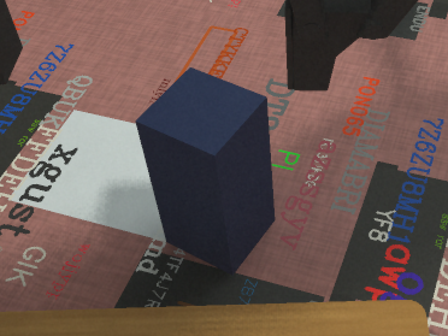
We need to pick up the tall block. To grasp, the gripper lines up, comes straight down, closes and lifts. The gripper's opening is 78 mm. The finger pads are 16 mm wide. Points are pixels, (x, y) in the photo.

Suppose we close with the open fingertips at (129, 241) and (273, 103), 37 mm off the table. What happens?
It's held firmly, and lifts cleanly.
